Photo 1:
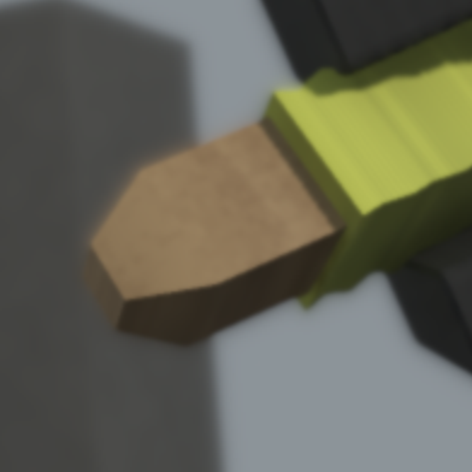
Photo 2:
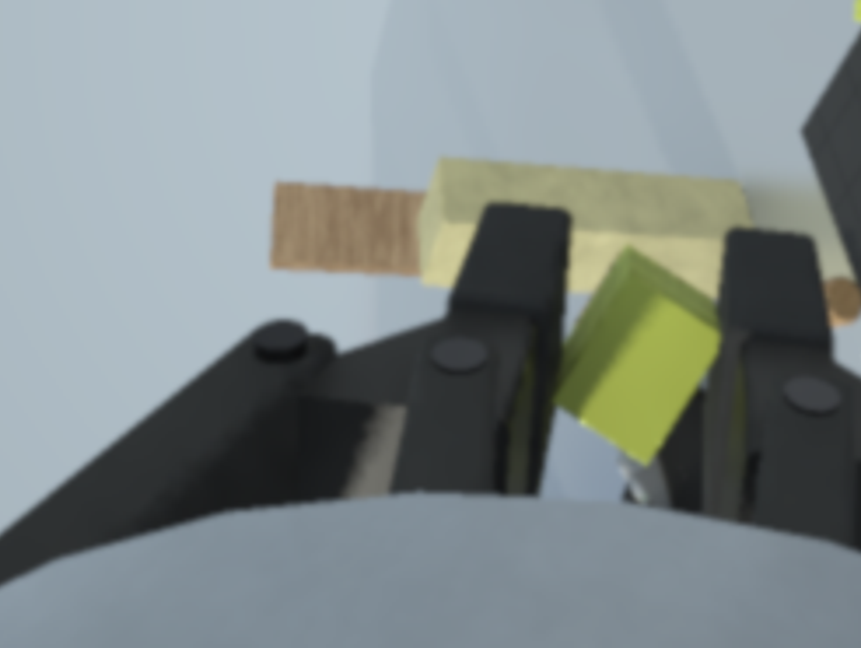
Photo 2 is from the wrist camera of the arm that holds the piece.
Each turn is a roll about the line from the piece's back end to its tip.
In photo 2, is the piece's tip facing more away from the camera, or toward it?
away
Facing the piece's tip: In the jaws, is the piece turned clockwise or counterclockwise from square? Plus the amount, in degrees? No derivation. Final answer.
counterclockwise, 27°
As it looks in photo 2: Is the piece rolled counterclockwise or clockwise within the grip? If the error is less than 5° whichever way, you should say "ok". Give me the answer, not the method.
clockwise
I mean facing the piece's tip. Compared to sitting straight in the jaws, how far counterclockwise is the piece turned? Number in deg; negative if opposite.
27
